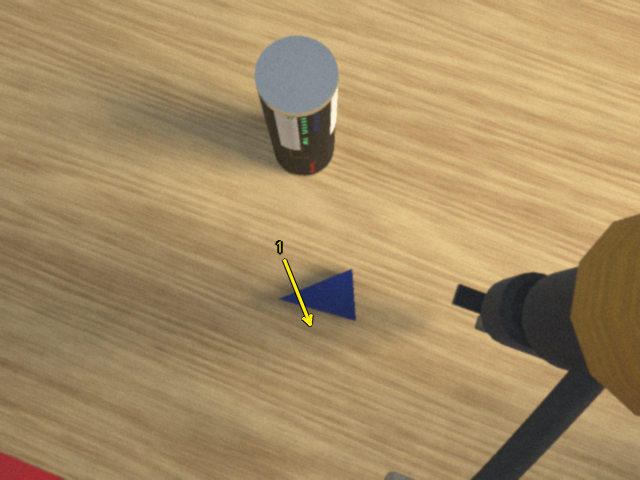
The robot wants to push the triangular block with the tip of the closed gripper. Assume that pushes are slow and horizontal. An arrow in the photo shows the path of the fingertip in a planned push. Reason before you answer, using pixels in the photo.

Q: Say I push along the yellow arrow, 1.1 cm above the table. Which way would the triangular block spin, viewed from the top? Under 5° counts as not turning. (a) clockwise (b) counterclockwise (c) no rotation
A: Center of mass: [328, 296]
Path: [284, 260] to [310, 324]
Looking along the push, its line passes 2.3 cm right of the center of mass.
Pushing on the right turns it counterclockwise.
Answer: b
